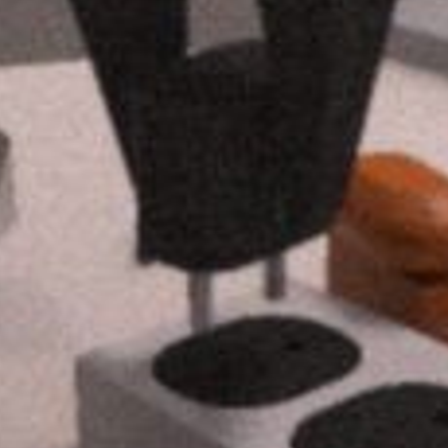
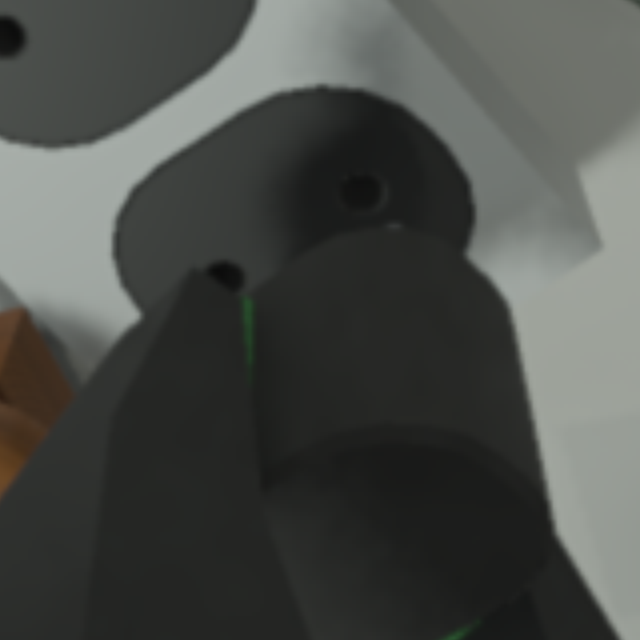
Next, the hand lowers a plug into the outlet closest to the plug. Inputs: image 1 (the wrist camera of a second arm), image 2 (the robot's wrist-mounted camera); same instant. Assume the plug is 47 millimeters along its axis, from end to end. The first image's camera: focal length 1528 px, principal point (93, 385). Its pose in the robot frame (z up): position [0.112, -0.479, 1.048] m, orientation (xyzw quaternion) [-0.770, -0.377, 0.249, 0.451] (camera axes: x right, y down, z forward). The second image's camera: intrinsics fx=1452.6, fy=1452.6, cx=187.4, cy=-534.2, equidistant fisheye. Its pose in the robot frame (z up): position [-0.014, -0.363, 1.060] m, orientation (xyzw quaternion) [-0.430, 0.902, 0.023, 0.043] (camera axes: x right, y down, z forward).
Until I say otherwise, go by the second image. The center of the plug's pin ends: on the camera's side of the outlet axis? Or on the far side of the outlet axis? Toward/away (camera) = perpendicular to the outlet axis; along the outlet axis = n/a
Far side
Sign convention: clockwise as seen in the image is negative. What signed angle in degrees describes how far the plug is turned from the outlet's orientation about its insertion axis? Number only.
3
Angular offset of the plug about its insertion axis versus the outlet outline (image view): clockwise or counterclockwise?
counterclockwise
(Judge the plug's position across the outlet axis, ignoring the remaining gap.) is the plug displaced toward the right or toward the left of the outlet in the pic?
toward the right
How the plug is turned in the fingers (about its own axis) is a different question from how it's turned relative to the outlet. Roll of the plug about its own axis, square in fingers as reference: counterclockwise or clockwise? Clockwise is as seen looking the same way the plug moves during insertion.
Clockwise
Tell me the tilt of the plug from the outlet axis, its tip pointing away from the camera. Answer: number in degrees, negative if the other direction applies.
0
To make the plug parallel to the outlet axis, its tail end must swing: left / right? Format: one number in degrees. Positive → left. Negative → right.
+1
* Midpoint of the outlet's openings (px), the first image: (256, 359)
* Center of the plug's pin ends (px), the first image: (238, 313)
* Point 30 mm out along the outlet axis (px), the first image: (258, 209)
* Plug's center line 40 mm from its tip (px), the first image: (236, 104)
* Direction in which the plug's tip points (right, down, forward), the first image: [0.05, 0.88, 0.46]
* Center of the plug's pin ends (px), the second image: (322, 289)
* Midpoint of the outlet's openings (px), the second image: (292, 238)
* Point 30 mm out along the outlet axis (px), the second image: (281, 396)
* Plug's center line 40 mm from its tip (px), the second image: (318, 538)
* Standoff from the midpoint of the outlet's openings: 9.0 mm
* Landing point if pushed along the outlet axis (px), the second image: (323, 246)
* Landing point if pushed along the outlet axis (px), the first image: (238, 356)
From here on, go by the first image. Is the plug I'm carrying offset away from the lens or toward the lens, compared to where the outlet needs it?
It's offset away from the lens.
